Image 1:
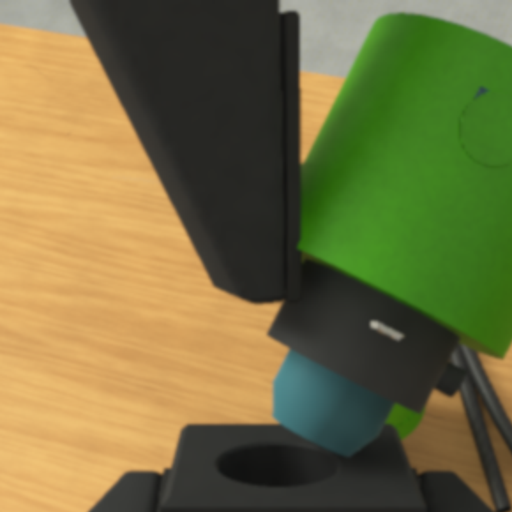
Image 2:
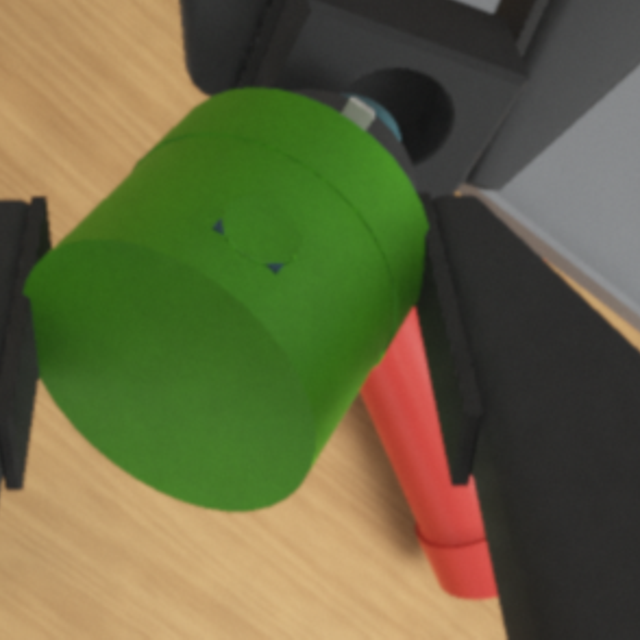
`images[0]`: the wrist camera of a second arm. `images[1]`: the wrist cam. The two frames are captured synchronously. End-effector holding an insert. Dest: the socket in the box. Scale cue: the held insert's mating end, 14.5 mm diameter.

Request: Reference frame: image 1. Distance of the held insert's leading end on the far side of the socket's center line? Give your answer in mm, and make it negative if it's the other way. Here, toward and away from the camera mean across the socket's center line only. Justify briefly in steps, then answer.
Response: Image 1: tip at (311, 436), socket at (277, 462)
Image 2: tip at (358, 133), socket at (391, 120)
Let g be the gap along the axis, d the offset away from image 1's camera, and s the offset to the right in image 1
s ≈ 4.0 mm
In image 1 it looks 3.3 mm out along the axis: 0.93 g + 0.36 d - 0.01 s = 3.3
In image 2 it looks -4.1 mm across the axis (right is positive): -0.63 d - 0.77 s = -4.1
Solving: g = 3.0 mm, d = 1.6 mm
Answer: 1.6
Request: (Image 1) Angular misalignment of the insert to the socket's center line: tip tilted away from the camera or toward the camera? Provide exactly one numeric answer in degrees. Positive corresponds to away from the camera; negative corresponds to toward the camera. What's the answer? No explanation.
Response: -13
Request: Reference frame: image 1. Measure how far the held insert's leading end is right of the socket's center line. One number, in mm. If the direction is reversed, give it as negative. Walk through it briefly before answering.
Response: Tip at (311, 436), socket at (277, 462)
Gap along the axis ≈ 2.9 mm
Pushed straight in, it lands at (310, 458)
Its miss has a component of 32.8 px right
Scale that way ≈ 8.15 px/mm
Offset = 32.8 / 8.15 = 4.0 mm
Answer: 4.0
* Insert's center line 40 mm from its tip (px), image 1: (466, 137)
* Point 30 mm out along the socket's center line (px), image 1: (278, 213)
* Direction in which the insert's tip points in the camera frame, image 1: [-0.45, 0.88, 0.11]
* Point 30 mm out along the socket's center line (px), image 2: (430, 285)
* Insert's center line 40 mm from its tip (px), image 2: (194, 339)
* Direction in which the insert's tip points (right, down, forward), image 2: [0.49, -0.48, 0.73]
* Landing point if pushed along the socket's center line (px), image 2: (355, 120)
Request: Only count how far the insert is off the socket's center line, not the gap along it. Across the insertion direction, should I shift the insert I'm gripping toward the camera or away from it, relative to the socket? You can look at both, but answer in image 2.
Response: I should shift it away from the camera.
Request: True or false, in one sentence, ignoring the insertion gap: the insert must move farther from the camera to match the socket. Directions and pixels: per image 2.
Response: True, it must move farther from the camera.
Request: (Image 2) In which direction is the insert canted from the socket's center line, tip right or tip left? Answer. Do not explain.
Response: Right
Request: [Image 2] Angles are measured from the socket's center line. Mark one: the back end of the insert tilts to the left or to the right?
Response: left
